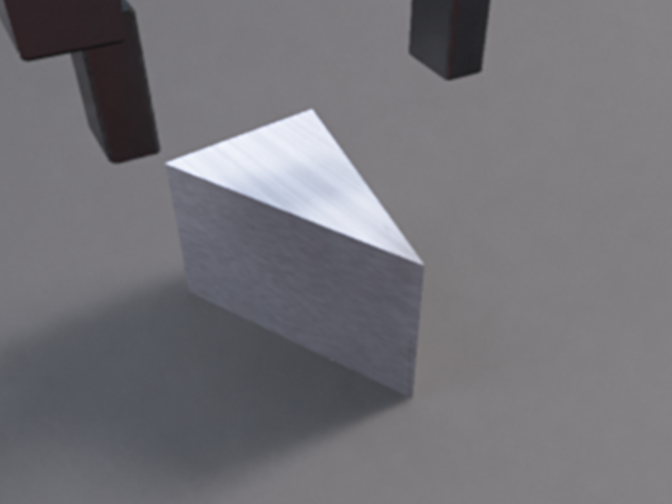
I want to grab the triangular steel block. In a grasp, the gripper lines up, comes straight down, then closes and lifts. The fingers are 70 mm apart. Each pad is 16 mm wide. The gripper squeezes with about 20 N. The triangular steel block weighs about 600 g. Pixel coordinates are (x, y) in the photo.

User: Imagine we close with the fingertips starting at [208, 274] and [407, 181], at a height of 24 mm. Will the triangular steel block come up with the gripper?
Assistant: Yes.
